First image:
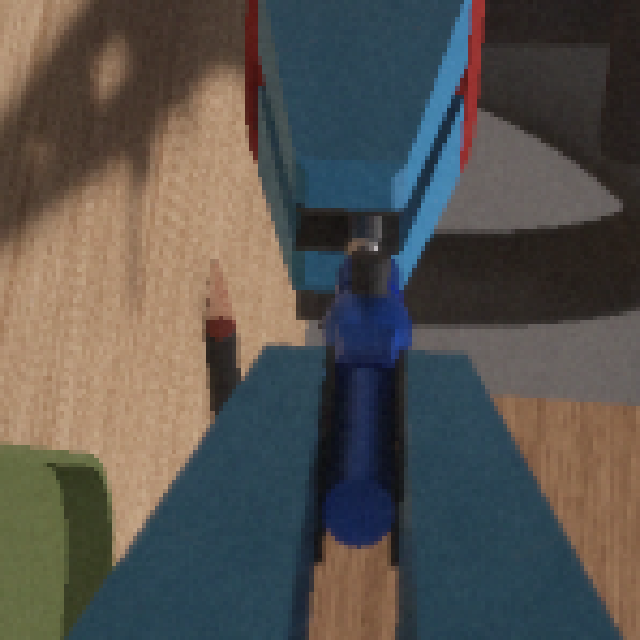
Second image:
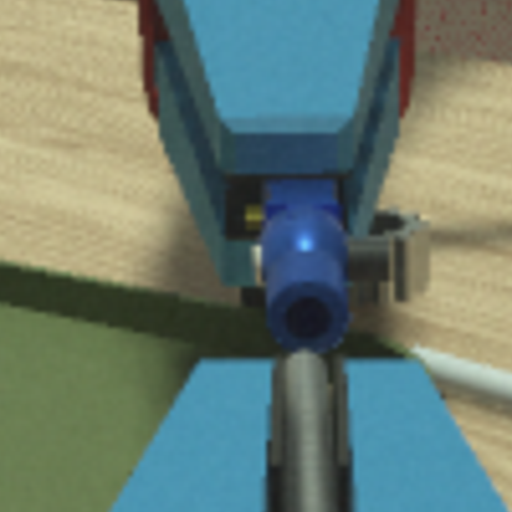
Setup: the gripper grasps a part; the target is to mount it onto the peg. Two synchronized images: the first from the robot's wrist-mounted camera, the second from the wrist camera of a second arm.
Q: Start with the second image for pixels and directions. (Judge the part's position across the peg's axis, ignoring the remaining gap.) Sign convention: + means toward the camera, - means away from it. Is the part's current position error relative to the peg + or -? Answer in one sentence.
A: The error is +.

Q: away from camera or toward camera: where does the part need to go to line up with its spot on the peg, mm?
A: away from camera, 1.3 mm

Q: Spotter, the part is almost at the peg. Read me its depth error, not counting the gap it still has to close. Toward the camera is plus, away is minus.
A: +1.3 mm
